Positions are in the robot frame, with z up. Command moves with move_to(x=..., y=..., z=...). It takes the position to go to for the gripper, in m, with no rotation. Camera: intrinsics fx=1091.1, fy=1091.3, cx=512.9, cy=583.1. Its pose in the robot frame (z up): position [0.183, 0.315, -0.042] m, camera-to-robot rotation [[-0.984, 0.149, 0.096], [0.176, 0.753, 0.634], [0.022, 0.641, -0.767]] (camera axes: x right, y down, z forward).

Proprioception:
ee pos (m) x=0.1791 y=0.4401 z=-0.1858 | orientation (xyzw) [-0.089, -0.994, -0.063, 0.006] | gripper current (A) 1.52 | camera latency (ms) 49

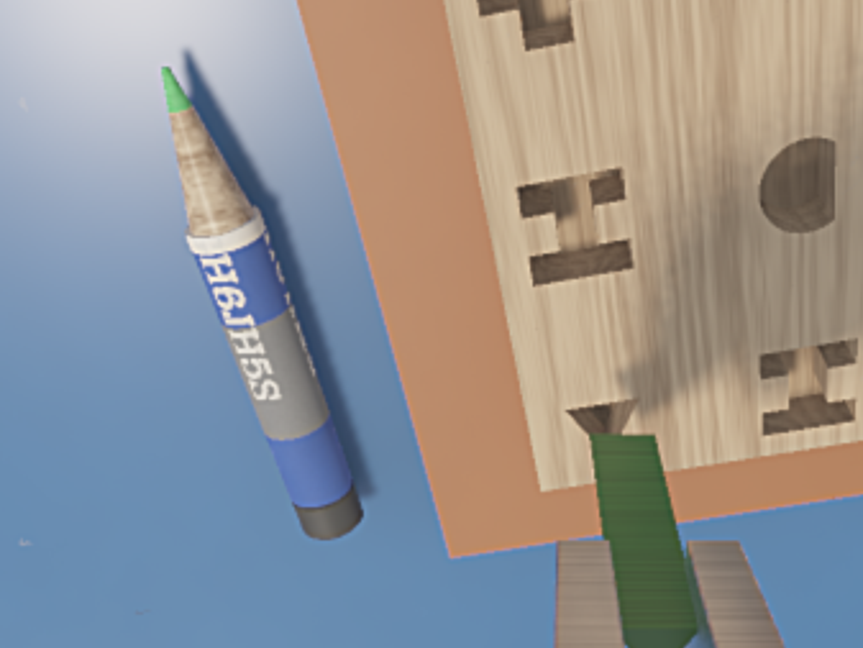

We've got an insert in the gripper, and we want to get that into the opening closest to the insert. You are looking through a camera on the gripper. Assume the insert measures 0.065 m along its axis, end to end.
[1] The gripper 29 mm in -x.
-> move_to(x=0.1501, y=0.4401, z=-0.1858)
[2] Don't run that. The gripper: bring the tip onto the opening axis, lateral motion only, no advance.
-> move_to(x=0.1814, y=0.4452, z=-0.1858)
